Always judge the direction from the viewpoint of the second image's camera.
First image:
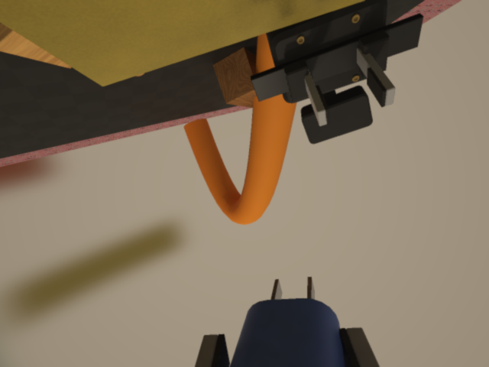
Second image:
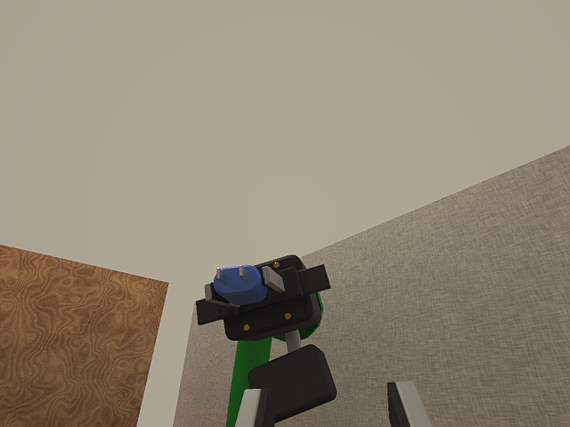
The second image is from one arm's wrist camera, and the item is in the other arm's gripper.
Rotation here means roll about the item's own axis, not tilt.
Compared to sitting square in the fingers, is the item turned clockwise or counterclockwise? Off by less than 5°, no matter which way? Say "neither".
Clockwise
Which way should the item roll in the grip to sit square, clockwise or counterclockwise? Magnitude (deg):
Counterclockwise, 7°
